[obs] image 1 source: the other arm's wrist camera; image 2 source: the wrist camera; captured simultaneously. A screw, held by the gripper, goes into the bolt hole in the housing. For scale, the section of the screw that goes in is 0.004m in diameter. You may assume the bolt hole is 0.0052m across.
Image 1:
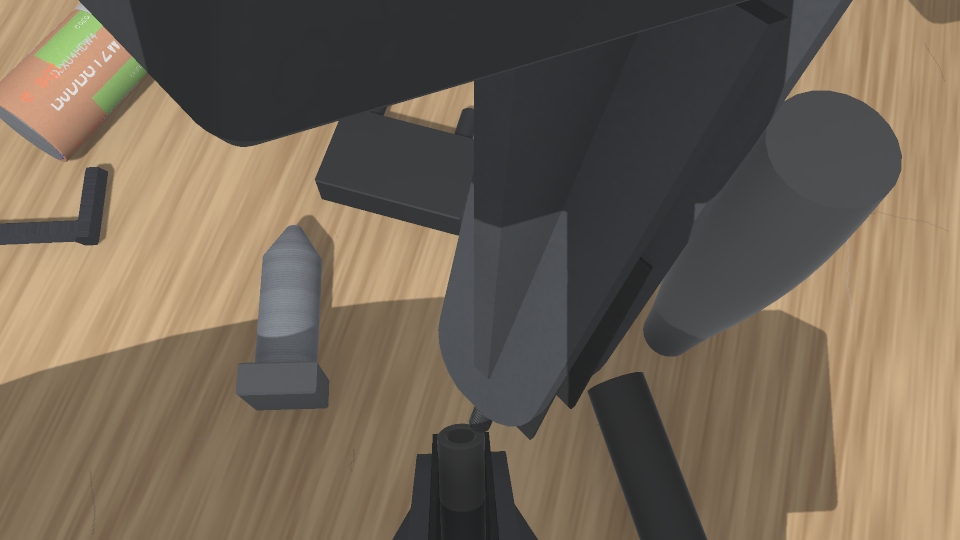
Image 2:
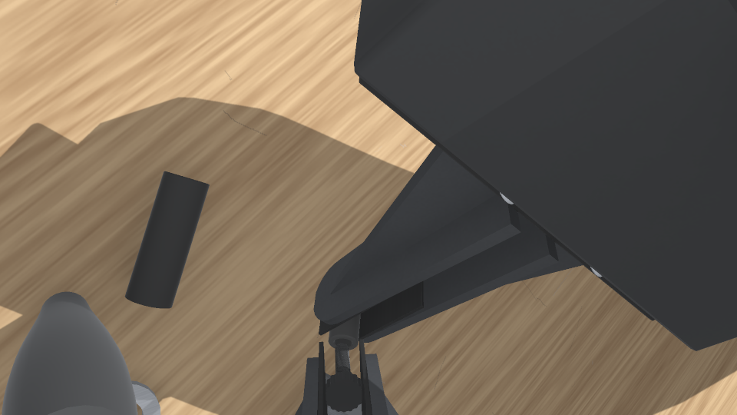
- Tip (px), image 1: (479, 423)
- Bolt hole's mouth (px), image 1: (460, 434)
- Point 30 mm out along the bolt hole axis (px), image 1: (456, 279)
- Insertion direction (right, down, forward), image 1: [0.02, 0.95, 0.32]
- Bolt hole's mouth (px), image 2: (343, 343)
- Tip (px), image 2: (341, 348)
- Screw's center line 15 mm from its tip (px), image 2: (343, 381)
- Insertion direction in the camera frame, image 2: [0.06, -0.73, 0.68]
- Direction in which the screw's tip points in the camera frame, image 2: [-0.07, -0.32, 0.95]
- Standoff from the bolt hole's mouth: 4.5 mm
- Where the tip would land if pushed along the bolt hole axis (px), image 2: (343, 334)
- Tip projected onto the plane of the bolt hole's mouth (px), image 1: (480, 445)

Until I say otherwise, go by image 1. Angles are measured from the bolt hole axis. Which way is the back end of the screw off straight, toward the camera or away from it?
Toward the camera, by 26°.

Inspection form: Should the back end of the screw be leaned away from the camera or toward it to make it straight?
The back end should be leaned 26° away from the camera.

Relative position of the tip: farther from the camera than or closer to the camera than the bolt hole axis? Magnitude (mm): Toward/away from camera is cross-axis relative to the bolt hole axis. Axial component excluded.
3.9 mm closer

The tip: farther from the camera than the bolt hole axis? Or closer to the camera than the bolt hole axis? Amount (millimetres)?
3.9 mm closer

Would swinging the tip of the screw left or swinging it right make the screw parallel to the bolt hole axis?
Right

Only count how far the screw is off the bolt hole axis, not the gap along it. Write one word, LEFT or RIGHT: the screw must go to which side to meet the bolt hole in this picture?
LEFT

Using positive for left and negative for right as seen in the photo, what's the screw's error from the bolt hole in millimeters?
-3.4 mm

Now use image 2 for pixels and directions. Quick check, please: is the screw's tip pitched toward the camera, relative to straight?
No

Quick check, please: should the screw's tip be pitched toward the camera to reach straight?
Yes

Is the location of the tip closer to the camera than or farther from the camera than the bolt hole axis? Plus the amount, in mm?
5.1 mm closer
